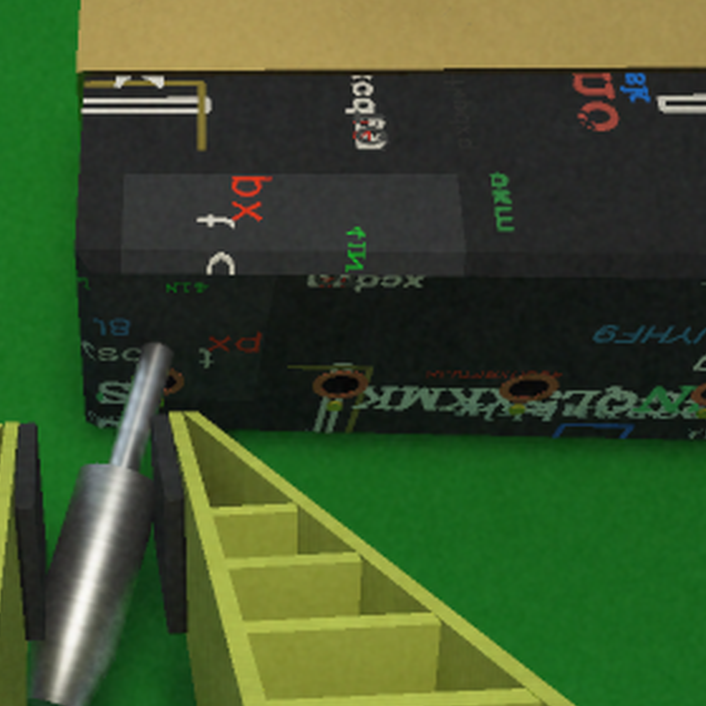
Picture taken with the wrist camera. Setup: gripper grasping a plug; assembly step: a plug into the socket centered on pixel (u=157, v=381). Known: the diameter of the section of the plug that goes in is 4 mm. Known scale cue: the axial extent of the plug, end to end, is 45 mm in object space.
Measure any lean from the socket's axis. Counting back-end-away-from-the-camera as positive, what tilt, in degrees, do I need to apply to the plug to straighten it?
-3.8 degrees

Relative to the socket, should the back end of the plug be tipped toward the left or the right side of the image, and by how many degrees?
Toward the right side, 13.4 degrees

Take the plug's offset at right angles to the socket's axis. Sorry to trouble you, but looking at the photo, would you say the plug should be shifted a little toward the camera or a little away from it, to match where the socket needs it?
away
